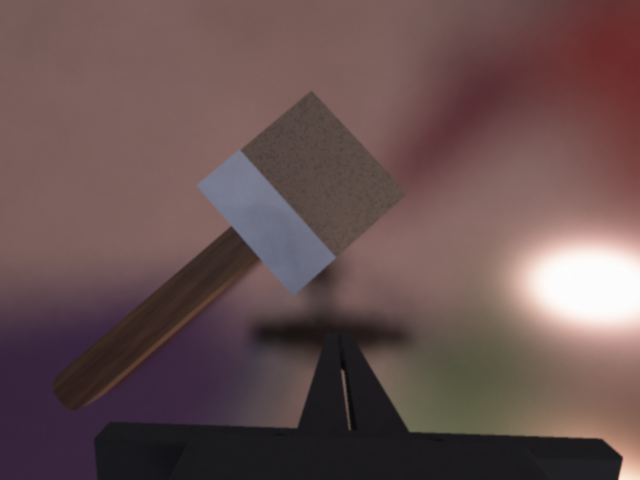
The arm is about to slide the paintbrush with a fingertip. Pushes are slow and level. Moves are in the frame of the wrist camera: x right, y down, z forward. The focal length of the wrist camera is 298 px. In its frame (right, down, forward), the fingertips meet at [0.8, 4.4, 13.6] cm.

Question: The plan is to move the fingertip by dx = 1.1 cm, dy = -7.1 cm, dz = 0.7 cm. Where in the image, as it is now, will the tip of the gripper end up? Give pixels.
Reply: [359, 184]

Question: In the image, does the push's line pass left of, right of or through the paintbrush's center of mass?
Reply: Right of it

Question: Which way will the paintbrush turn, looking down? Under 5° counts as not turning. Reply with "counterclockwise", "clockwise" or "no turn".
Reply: counterclockwise

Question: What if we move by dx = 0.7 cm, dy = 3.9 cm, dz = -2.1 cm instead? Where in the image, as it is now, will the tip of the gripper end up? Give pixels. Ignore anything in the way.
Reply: [358, 453]

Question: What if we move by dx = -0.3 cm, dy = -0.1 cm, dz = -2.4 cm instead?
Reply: [335, 353]

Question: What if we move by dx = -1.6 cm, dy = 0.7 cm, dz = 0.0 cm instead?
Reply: [303, 350]

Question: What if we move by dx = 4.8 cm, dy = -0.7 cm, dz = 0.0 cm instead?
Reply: [442, 319]

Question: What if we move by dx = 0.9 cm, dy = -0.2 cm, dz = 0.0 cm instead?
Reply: [358, 331]
